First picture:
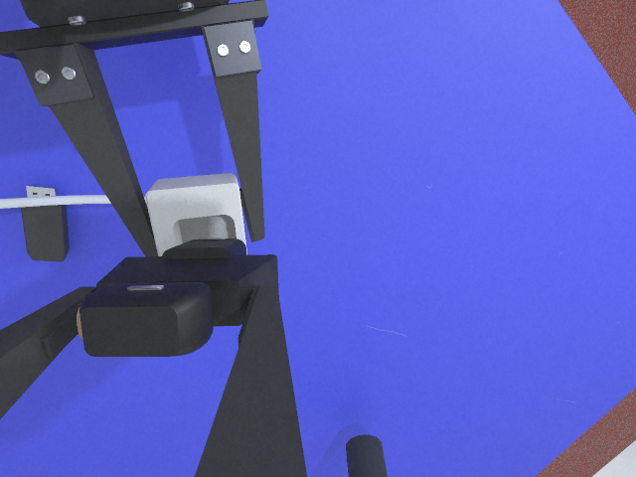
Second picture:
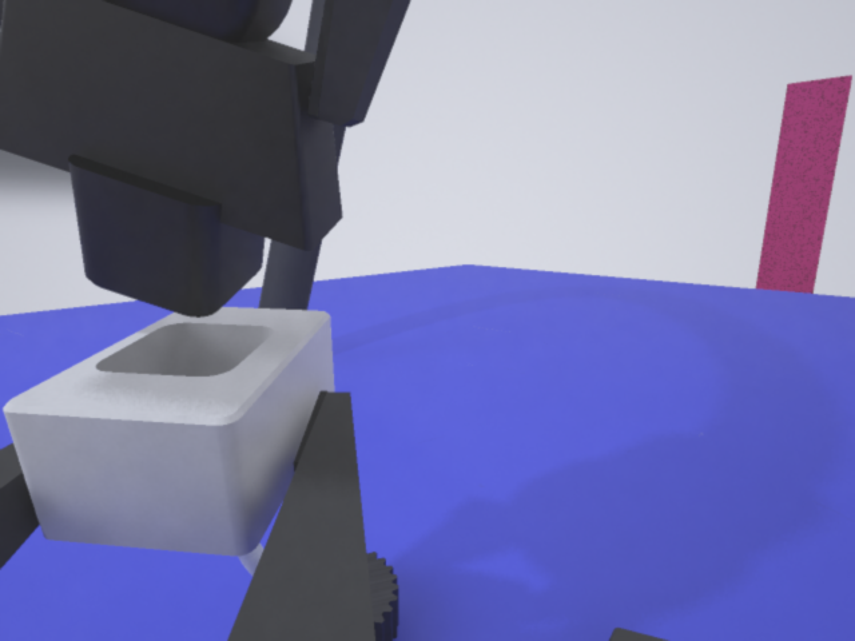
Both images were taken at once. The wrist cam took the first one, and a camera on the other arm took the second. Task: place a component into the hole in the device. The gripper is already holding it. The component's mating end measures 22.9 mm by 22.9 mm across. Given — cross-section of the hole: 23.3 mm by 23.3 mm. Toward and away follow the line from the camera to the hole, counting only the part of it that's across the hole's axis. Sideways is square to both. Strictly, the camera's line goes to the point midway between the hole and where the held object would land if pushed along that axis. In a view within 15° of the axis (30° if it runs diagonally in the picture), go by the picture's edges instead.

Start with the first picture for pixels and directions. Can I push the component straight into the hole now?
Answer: No. Tilt the component's back end 18.4° right and 10.8° away from the camera, pivoting on its tip. Roll it 2.2° counterclockwise, as seen from its back end. Shift the component 4.3 mm left and 4.9 mm toward the camera. Then slide it straight in.
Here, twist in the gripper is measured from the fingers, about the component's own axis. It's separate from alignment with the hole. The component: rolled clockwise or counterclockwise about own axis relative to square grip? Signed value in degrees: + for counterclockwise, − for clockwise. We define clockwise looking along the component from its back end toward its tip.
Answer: 1.3
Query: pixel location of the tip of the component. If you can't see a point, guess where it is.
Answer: [218, 268]
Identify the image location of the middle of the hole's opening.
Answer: [207, 244]
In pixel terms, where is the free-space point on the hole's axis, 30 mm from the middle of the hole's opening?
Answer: [205, 277]
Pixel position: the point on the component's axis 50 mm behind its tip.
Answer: [151, 316]
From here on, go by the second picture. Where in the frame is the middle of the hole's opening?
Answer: [193, 346]
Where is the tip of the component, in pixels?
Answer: [182, 272]
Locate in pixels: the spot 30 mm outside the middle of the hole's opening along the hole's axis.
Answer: [164, 171]
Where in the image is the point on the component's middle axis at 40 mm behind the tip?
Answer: [178, 26]
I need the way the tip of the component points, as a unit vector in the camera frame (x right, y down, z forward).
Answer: [-0.27, 0.79, 0.55]
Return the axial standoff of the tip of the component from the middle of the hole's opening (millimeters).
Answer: 12.1 mm
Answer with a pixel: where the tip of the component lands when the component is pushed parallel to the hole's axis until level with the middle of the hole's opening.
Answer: [191, 334]
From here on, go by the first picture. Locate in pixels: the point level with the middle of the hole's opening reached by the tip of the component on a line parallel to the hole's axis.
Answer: [218, 255]
